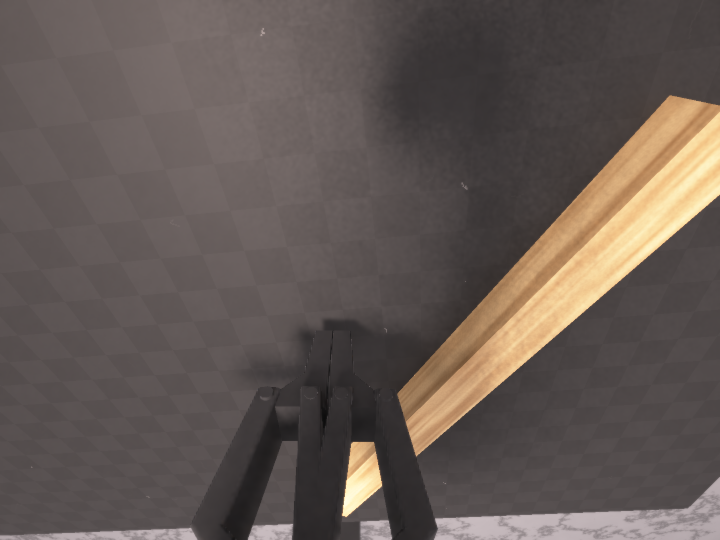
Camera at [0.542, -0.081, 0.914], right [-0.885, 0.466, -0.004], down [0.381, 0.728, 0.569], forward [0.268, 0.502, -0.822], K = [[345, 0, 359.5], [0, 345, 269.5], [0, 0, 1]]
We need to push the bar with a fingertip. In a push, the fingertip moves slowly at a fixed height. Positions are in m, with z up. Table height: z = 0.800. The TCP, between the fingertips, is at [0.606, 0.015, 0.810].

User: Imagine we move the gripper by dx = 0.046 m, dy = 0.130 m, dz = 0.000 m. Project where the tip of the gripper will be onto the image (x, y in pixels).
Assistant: [372, 490]

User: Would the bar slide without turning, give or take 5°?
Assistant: No
